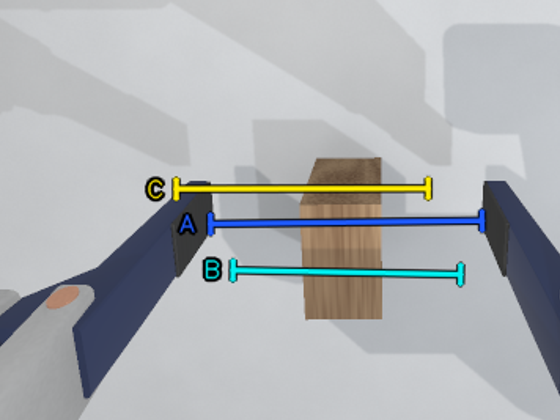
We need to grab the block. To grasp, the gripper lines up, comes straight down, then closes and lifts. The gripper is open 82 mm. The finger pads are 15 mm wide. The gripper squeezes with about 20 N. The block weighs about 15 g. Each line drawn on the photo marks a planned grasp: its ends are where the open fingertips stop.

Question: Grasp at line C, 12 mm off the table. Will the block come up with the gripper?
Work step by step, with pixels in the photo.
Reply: Open fingertips: [176, 188] and [428, 188]
Way in: clear.
The fingers overlap it by 16 mm from their tips.
Width at the pads: 24 mm
Once gripped, the pads press on it about 5° from head-on.
Weight: about 15 g
Center of mass: [346, 231], 15 mm horizontally from the middle of where it's gripped
The pads can hold that.
Answer: Yes.
